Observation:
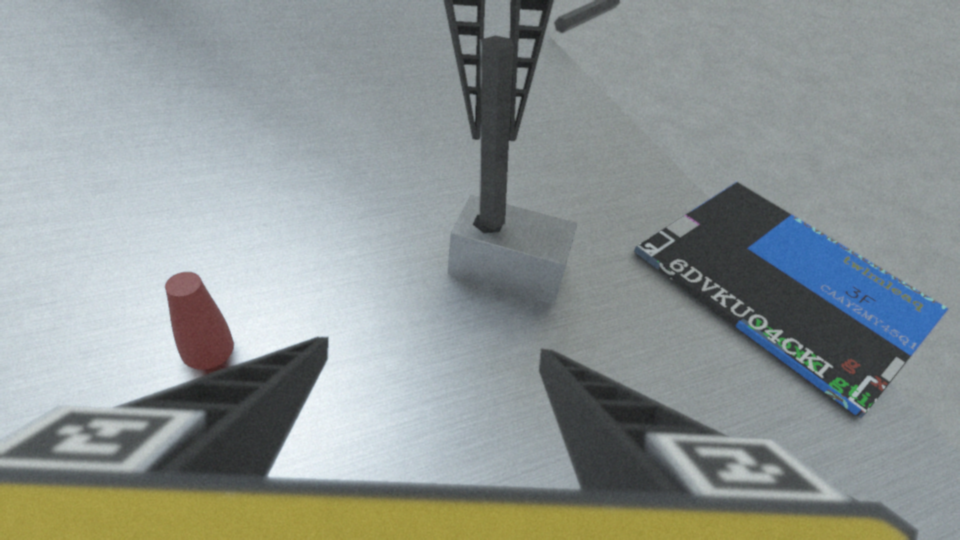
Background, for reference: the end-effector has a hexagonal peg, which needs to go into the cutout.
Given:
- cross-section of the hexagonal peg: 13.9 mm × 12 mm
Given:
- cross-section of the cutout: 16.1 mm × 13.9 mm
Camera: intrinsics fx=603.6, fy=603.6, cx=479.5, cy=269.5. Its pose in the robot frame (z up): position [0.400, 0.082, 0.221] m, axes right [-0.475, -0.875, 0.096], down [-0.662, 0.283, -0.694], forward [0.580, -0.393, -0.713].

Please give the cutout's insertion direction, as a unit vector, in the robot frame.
[0.00, 0.00, -1.00]

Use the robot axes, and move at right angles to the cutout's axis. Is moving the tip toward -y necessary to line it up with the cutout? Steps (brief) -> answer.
Move to the right ≈ -1.7 mm, along [-0.57, -0.82, 0.00]
Move away from the viewer ≈ -1.0 mm, along [0.82, -0.57, 0.00]
y: -1.7 × -0.82 + -1.0 × -0.57 = 2.0 mm
=> no

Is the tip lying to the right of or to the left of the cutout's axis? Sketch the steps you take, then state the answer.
Tip at (492, 219), cutout at (488, 223)
Gap along the axis ≈ 1.6 mm
Pushed straight in, it lands at (491, 222)
Its miss has a component of 3.4 px to the right
Scale that way ≈ 2.06 px/mm
Offset = 3.4 / 2.06 = 1.7 mm
=> right

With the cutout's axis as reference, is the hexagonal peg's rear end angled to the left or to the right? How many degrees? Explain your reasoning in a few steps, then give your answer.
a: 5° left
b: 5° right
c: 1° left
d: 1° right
Tip at (492, 219)
50 mm back along its center line: (494, 128)
If it were straight, that would be at (505, 131)
The difference has a component of 10.9 px to the left
At about 2.35 px/mm, that's 10.9 / 2.35 = 4.6 mm
Its rear end leans asin(4.6 / 50) = 5° that way, so its tip points to the right
=> a

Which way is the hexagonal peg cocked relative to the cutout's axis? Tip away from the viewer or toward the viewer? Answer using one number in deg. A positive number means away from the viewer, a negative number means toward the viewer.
-1

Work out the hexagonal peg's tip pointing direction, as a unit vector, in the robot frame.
[-0.07, -0.06, -1.00]

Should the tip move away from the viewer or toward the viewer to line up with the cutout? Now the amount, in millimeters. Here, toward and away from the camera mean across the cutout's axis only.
toward, 1.0 mm

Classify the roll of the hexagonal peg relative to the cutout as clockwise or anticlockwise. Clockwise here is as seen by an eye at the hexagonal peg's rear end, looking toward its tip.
anticlockwise

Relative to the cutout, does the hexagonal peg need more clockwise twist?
Yes.

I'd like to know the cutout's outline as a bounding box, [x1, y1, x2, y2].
[472, 213, 503, 233]

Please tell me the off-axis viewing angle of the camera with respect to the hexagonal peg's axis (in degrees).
51°

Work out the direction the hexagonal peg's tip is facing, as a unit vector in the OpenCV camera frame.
[-0.01, 0.72, 0.69]

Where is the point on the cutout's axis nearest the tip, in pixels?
(488, 220)
